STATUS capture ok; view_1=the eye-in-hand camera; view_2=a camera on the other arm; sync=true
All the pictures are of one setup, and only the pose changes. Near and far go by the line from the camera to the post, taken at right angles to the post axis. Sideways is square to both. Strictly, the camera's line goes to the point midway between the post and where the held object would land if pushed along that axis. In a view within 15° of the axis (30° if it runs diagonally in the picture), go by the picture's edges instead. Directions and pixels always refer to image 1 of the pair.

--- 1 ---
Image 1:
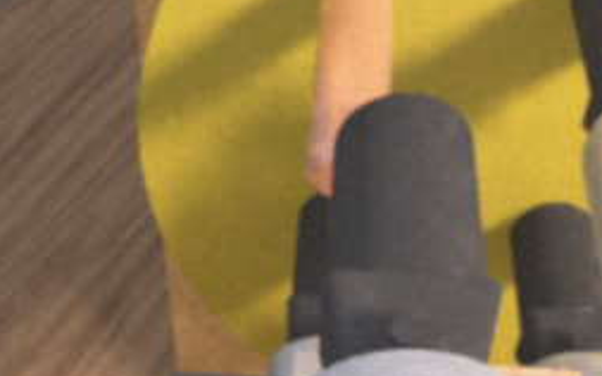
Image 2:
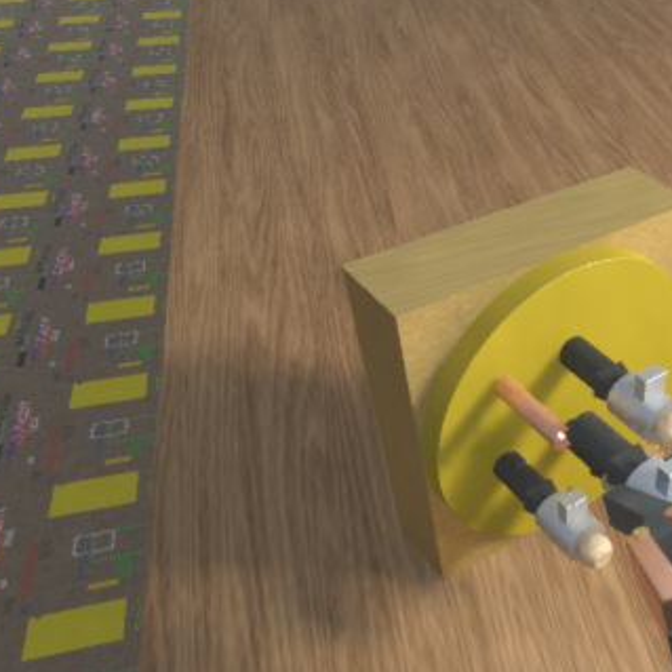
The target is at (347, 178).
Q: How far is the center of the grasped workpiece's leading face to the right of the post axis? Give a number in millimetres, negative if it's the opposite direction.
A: 6
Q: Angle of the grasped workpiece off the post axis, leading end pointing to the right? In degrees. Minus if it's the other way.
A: 0
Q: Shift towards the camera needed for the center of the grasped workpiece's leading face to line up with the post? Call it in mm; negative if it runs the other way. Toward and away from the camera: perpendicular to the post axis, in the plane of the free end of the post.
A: -6
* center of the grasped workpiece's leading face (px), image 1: (403, 149)
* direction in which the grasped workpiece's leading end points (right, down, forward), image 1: [0.04, -0.76, 0.65]

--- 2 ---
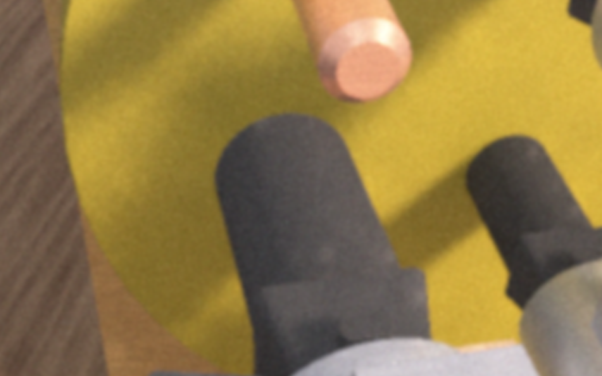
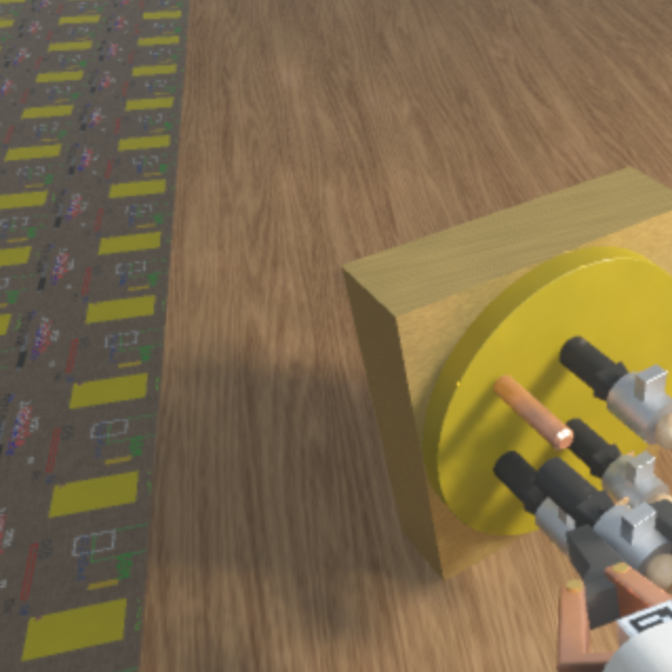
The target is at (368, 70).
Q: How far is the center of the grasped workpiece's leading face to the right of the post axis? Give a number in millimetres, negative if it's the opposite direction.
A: -11
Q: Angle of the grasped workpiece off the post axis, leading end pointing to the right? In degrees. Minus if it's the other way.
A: -2
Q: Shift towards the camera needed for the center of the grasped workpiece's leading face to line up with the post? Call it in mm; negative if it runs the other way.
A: 7
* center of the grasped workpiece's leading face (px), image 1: (282, 172)
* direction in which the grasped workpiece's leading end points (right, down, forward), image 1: [-0.23, -0.69, 0.69]

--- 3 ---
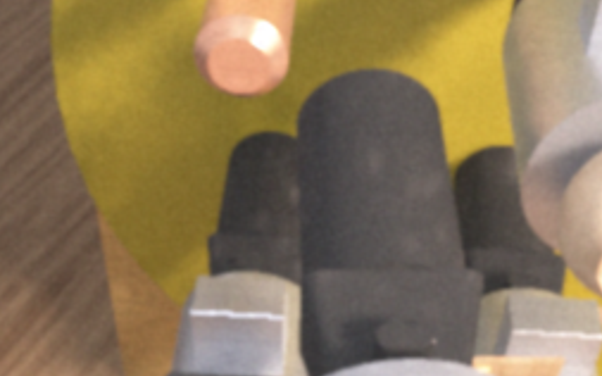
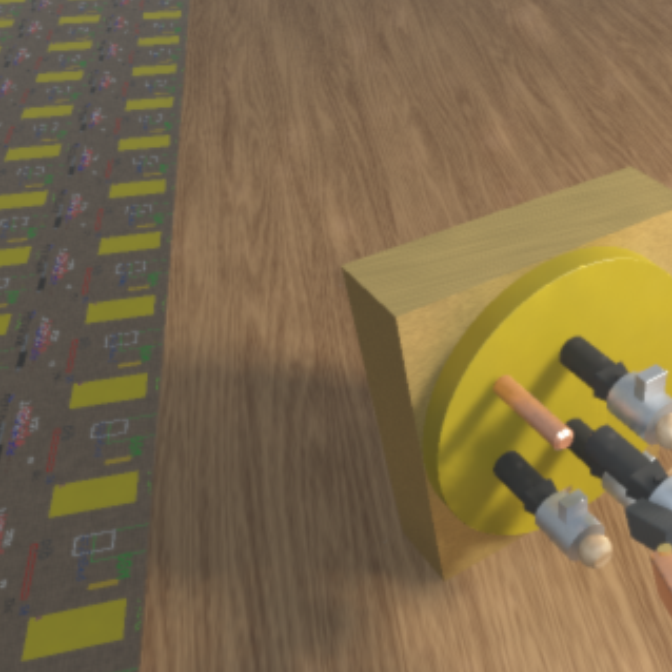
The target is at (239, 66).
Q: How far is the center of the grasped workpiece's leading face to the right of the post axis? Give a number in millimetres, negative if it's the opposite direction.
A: 13
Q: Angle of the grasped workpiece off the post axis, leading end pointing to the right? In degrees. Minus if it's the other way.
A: -6
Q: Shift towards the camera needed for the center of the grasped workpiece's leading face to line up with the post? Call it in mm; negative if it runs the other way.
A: 3
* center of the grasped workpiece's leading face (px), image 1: (367, 124)
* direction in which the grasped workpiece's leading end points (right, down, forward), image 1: [-0.04, -0.81, 0.58]

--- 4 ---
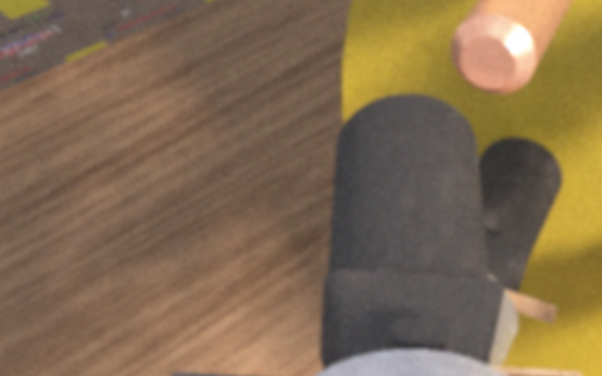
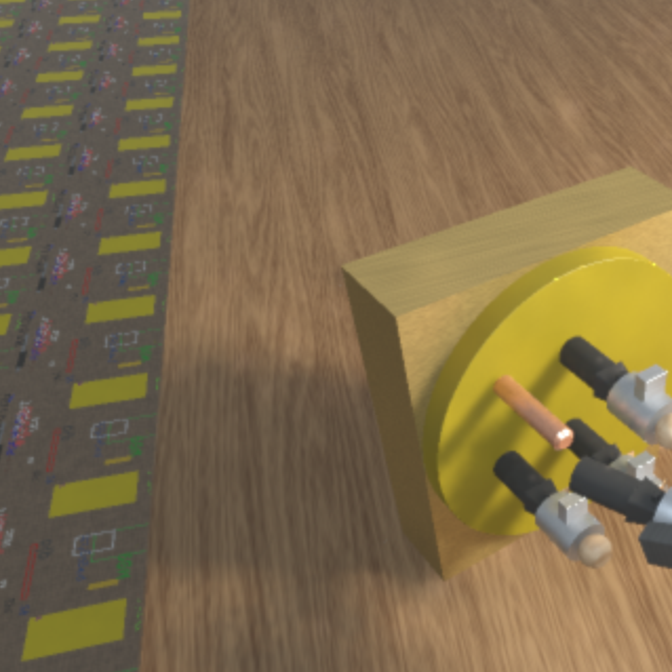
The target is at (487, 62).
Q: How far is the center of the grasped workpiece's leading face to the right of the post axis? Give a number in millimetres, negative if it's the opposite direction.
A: -2
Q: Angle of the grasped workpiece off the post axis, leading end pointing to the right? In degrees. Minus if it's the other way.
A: -21
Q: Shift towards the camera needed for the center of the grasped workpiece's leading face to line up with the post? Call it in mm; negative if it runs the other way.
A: 5
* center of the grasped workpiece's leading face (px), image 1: (405, 150)
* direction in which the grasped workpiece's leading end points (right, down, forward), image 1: [0.05, -0.75, 0.66]

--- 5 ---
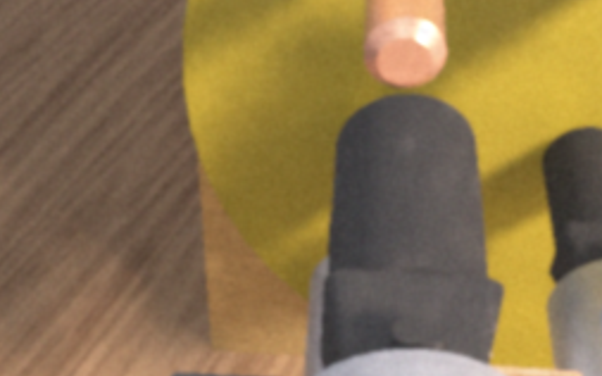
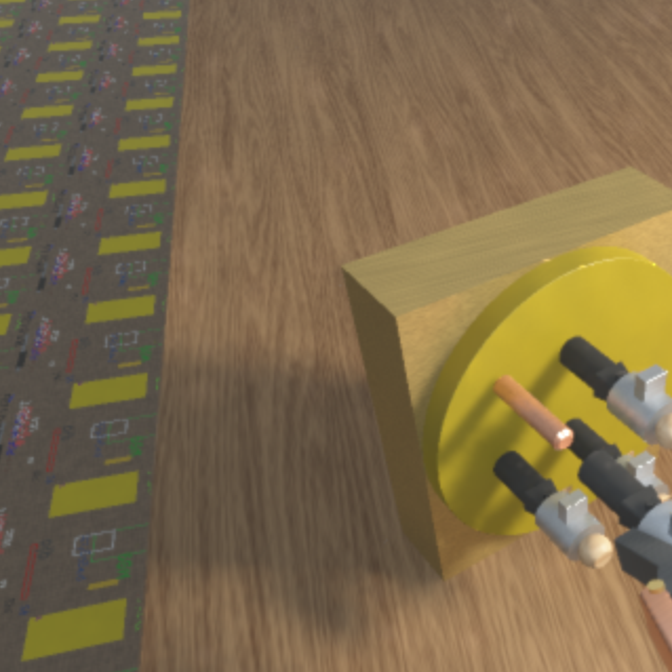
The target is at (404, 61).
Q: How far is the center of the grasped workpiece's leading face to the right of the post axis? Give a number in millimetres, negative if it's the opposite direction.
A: 0
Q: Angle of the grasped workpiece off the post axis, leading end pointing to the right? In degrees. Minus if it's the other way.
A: 0
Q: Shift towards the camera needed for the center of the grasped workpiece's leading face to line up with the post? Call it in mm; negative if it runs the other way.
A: 0
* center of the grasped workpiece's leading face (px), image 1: (405, 150)
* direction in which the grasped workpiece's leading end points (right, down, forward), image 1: [0.05, -0.75, 0.66]
